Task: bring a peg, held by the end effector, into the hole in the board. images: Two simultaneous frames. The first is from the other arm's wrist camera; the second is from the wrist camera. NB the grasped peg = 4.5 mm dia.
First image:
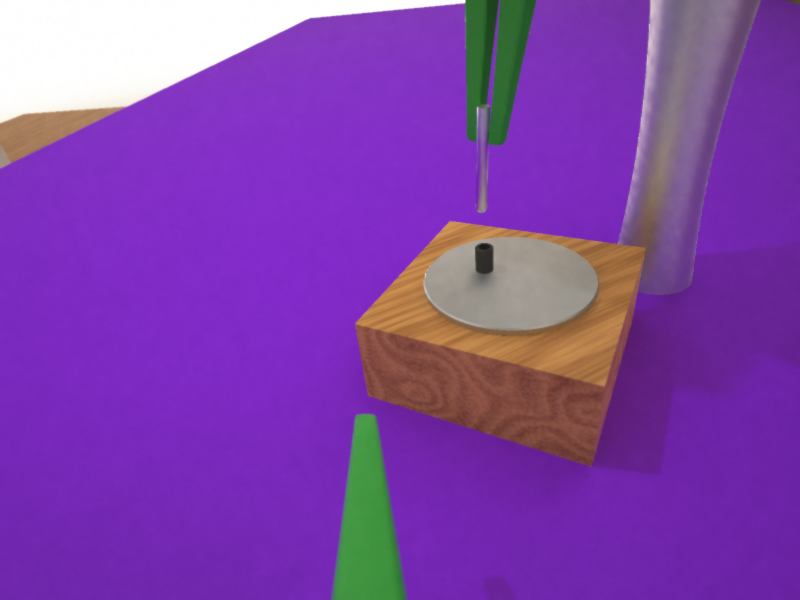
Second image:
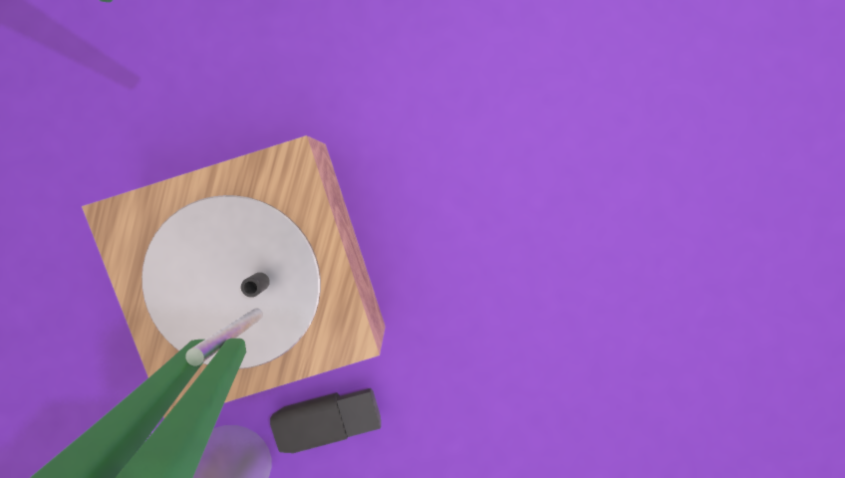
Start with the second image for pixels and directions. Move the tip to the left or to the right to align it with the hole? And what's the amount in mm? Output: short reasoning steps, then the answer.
Tip at [258, 313], hole at [250, 287]
Gap along the axis ≈ 10.7 mm
Pushed straight in, it lands at [268, 304]
Its miss has a component of 17.3 px to the right
Scale that way ≈ 2.84 px/mm
Offset = 17.3 / 2.84 = 6.1 mm
Answer: 6.1 mm left

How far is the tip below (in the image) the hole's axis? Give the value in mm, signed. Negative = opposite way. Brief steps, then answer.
Tip at [258, 313], hole at [250, 287]
Gap along the axis ≈ 10.7 mm
Pushed straight in, it lands at [268, 304]
Its miss has a component of 17.3 px toward the bottom of the picture
Scale that way ≈ 2.77 px/mm
Offset = 17.3 / 2.77 = 6.2 mm
Answer: 6.2

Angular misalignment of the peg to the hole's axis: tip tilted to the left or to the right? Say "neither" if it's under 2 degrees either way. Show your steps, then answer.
Tip at [258, 313]
30 mm back along its center line: [215, 342]
If it were straight, that would be at [221, 344]
The difference has a component of 5.5 px to the left
At about 3.76 px/mm, that's 5.5 / 3.76 = 1.5 mm
Its tail end leans asin(1.5 / 30) = 3° that way, so its tip points to the right
Answer: right

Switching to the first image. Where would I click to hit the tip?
[481, 212]

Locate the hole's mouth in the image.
[484, 246]

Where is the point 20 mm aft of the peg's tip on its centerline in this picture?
[482, 163]

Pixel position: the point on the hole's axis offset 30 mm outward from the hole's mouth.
[483, 173]

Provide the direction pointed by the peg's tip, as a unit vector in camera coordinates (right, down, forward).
[0.07, 0.80, 0.60]

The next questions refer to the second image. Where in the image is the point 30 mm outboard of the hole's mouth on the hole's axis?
[214, 310]

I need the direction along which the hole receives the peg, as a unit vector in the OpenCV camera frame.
[-0.02, -0.10, 0.99]

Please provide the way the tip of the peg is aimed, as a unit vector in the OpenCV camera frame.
[0.03, -0.09, 1.00]

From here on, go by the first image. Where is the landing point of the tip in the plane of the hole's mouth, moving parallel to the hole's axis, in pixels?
[481, 236]

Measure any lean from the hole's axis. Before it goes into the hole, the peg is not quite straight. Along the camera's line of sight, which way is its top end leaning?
Toward the camera

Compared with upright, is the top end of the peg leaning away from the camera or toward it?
toward
